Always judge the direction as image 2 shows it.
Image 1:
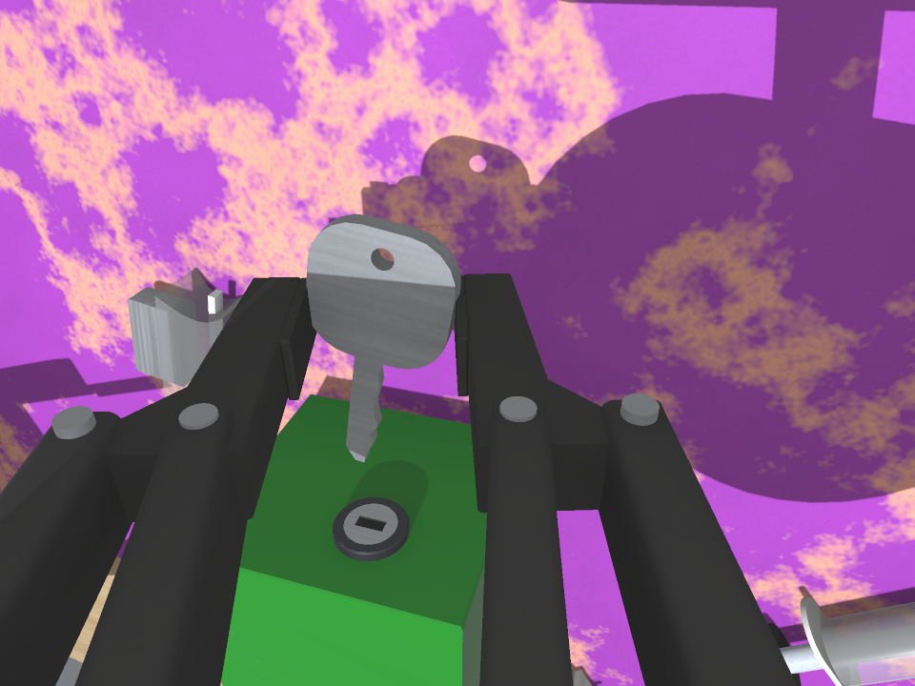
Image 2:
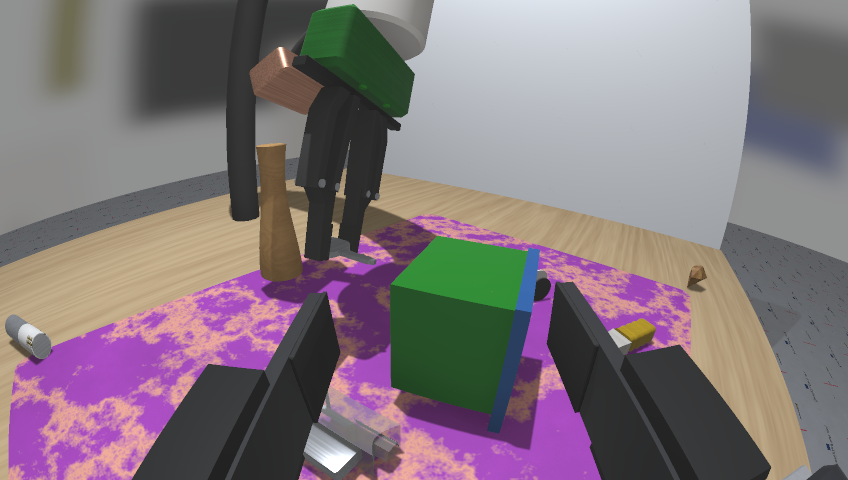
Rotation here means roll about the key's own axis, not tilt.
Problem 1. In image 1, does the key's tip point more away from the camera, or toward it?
away
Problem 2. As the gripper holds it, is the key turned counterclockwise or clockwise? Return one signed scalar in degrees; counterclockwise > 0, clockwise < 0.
16
